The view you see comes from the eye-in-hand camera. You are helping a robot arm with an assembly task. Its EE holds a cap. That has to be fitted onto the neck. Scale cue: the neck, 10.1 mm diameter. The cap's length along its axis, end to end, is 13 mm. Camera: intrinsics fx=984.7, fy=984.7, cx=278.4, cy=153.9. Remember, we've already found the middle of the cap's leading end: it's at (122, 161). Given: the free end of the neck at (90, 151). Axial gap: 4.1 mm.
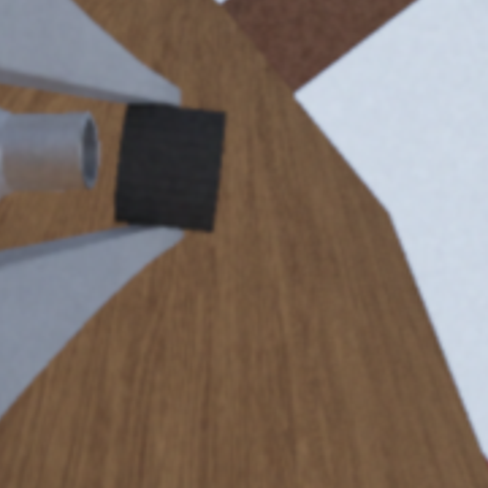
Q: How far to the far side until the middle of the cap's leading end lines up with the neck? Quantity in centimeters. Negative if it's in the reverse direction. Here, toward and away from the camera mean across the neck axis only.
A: -0.05
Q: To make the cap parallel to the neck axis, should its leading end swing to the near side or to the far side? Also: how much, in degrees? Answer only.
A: far side, 7 degrees
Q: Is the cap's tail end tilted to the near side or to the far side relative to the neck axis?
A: far side
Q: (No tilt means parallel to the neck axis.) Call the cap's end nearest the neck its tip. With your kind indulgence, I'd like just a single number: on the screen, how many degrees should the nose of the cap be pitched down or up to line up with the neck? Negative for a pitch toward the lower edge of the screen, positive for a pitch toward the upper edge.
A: -7°
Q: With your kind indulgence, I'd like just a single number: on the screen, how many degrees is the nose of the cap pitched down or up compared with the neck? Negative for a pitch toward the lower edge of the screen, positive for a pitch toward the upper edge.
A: +7°
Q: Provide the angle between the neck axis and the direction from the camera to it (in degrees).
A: 77 degrees
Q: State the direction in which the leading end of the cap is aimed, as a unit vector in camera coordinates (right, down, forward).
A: [-0.99, -0.11, -0.08]
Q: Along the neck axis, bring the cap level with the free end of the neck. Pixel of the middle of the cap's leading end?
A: (91, 162)
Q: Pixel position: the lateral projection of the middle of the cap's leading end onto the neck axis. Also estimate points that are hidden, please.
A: (121, 150)
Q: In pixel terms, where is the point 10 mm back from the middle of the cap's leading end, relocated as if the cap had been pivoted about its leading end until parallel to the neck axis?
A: (197, 160)
